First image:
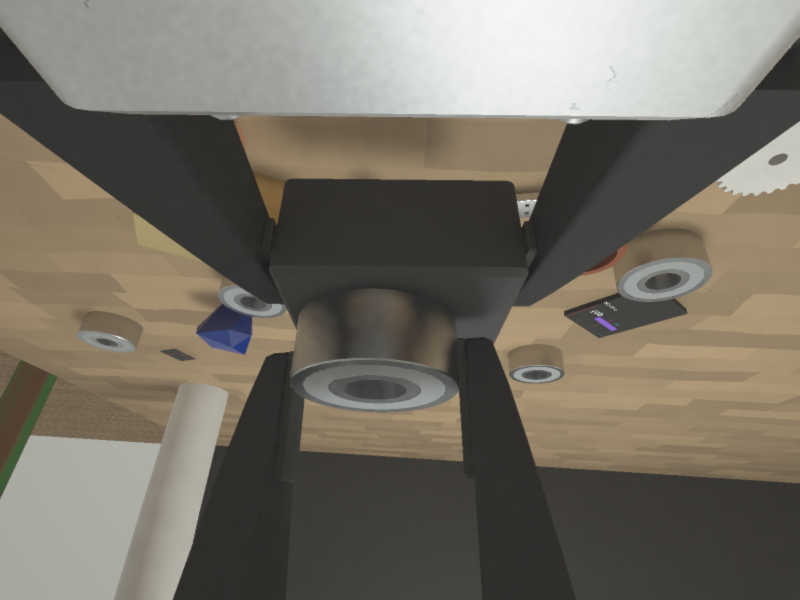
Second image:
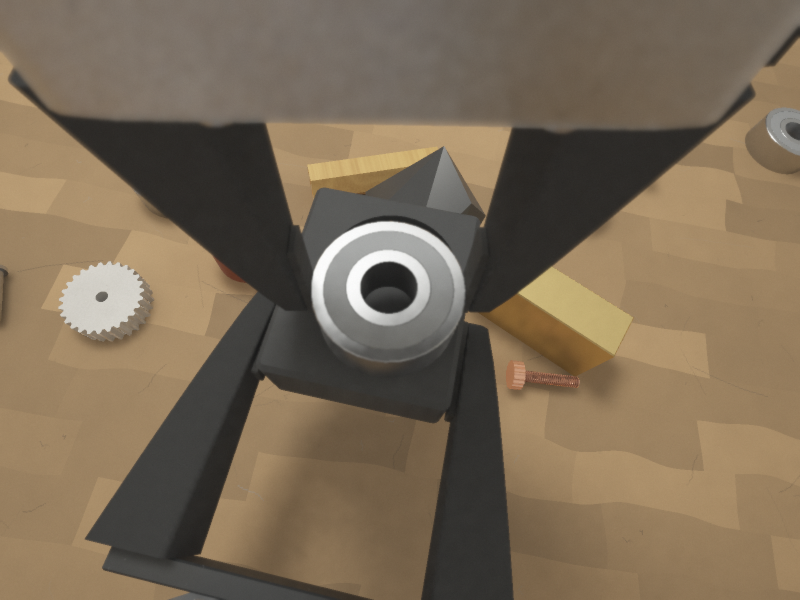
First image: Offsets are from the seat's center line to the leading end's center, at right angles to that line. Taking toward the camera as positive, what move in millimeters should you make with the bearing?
-14 mm
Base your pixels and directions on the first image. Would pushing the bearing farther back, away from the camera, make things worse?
No
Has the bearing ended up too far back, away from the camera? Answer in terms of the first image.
No
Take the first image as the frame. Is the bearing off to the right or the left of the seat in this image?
The left
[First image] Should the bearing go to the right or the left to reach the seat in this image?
The right
